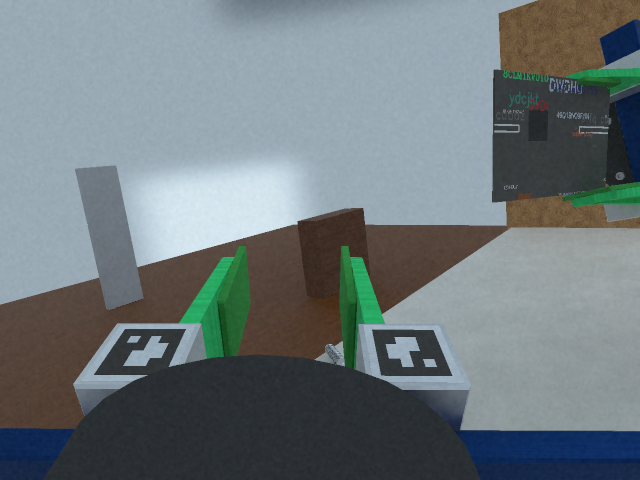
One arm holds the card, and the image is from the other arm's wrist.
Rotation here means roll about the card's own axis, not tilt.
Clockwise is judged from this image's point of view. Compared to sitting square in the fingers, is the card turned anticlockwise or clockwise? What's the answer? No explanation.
Clockwise
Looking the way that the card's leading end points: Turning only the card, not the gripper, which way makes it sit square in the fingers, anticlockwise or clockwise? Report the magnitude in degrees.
Clockwise, 14 degrees
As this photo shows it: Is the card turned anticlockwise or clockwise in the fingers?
Clockwise
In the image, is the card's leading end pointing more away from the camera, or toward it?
Toward
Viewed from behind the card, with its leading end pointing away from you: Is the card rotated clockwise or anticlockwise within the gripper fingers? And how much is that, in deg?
Anticlockwise, 14 degrees
